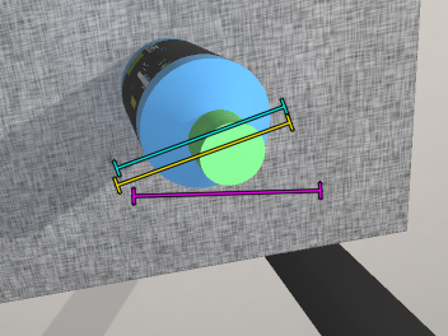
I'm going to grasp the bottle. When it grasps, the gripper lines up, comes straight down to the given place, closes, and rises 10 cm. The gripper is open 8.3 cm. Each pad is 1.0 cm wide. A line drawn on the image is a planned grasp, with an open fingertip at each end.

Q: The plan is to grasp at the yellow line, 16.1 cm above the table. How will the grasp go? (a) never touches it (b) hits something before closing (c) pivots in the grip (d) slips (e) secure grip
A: e
